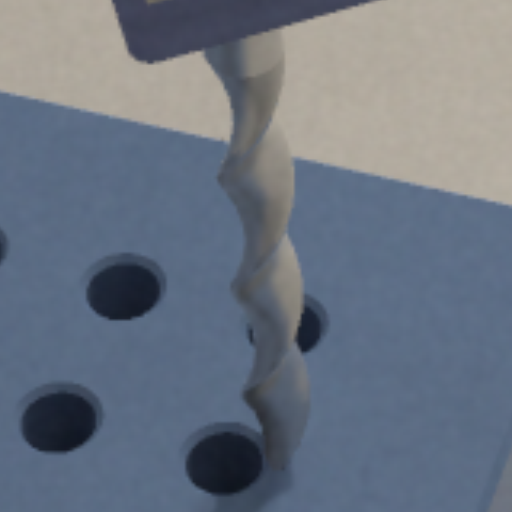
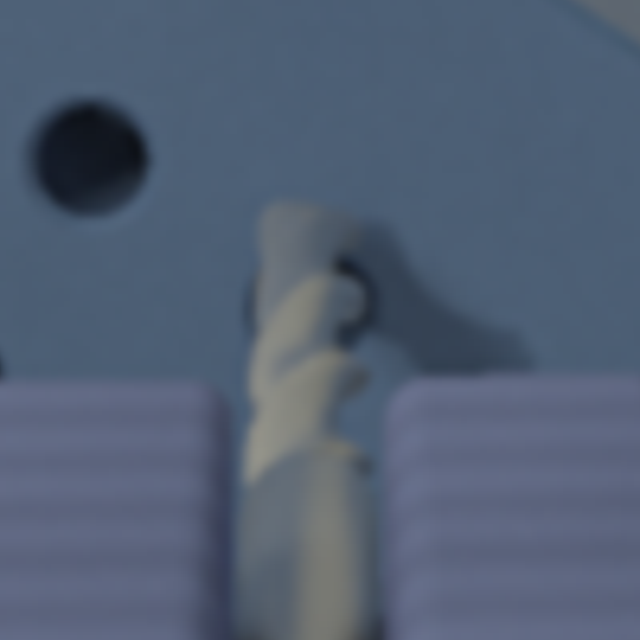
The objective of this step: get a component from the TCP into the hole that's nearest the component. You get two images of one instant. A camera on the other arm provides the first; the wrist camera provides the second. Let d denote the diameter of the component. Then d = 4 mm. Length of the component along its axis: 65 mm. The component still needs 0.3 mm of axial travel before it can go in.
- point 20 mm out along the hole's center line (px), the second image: (265, 468)
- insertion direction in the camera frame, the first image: [0.01, 0.62, 0.78]
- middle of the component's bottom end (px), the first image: (279, 441)
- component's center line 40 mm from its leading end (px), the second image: (308, 561)
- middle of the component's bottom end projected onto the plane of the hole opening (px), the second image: (311, 225)
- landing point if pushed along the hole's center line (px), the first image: (279, 444)
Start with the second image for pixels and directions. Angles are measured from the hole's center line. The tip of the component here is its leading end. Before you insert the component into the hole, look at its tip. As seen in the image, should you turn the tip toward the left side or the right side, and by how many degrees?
The right side, 5 degrees
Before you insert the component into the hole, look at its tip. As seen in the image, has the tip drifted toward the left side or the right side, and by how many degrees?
The left side, 5 degrees
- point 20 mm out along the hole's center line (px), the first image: (192, 234)
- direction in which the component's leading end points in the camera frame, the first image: [-0.01, 0.56, 0.83]
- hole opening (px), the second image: (313, 312)
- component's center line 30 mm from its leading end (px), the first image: (250, 120)
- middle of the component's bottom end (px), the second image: (311, 227)
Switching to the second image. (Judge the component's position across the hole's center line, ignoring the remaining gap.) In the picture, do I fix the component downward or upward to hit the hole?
Fix it downward in the picture.
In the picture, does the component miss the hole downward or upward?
It misses upward in the picture.
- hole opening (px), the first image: (223, 458)
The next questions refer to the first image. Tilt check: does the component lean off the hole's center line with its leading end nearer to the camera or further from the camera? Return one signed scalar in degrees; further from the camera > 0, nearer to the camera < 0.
4
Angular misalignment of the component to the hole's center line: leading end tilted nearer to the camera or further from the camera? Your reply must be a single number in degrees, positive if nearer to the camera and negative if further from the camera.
-4
